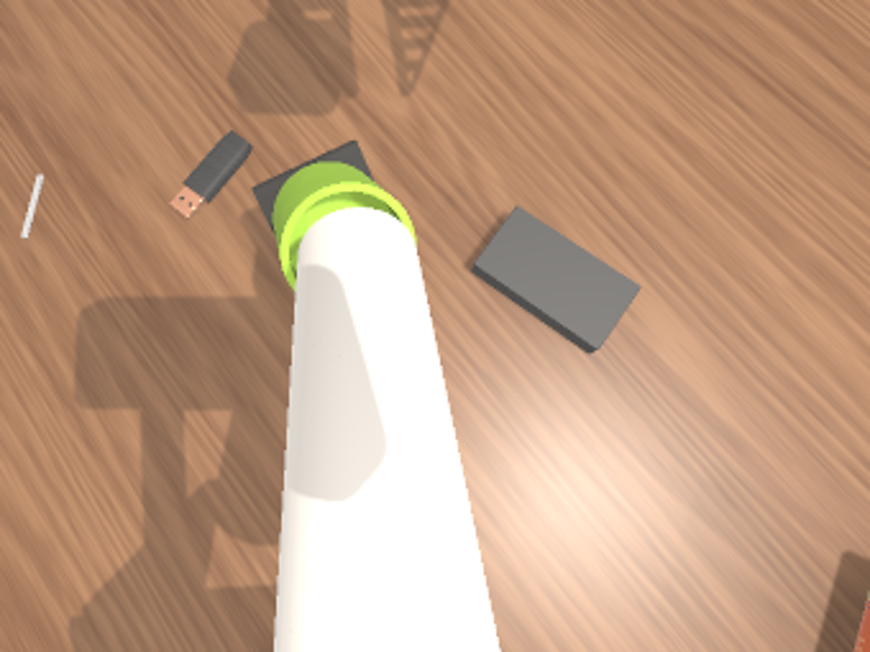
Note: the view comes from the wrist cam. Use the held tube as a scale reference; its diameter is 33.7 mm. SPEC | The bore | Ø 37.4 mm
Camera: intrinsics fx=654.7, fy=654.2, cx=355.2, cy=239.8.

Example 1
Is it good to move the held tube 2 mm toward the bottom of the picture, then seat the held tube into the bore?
No. Swing the held tube's tail end 6.8 degrees right and 19.2 degrees toward the top of the picture, pivoting on its tip. Then make that move, and push it straight in.
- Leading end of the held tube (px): [357, 258]
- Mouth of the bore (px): [349, 250]
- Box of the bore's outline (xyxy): [288, 191, 407, 307]
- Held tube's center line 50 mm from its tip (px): [366, 389]
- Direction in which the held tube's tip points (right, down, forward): [-0.04, -0.55, 0.83]
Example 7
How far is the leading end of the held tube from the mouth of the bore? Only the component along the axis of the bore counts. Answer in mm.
Unclear at this size: roughly 9 to 30 mm. A closer look would settle it.
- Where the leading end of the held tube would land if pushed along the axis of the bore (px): [347, 243]
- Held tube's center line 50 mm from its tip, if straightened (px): [397, 322]
